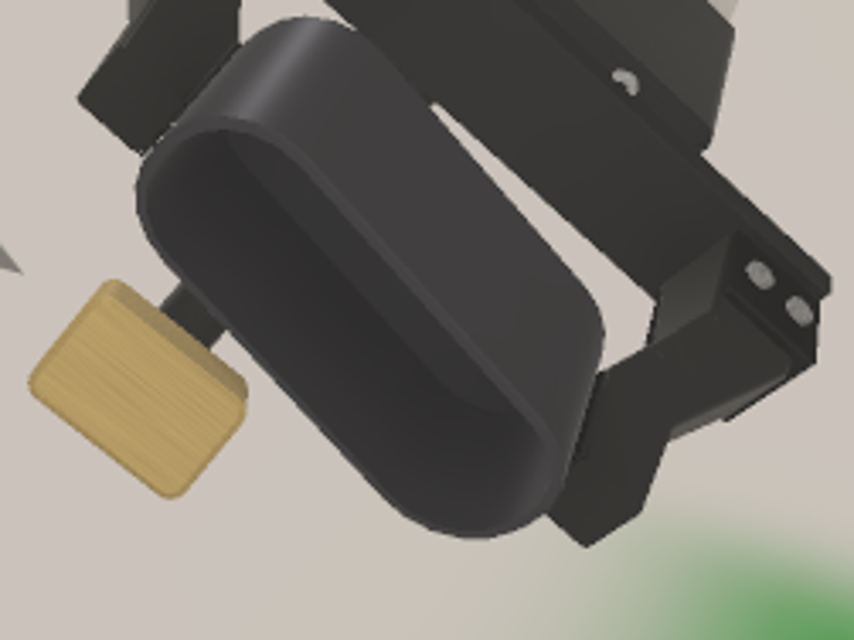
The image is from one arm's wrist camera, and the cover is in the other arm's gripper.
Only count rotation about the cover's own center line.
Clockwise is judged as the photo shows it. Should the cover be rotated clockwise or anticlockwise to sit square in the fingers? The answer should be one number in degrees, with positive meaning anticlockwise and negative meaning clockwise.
+8

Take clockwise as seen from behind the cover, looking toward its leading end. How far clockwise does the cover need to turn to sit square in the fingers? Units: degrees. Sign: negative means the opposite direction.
+8
